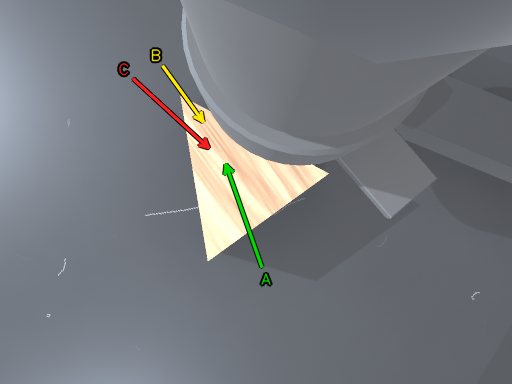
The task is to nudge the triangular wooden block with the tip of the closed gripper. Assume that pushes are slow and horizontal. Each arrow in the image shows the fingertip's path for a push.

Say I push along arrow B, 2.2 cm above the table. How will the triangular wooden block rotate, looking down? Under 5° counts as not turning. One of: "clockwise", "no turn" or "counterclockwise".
no turn
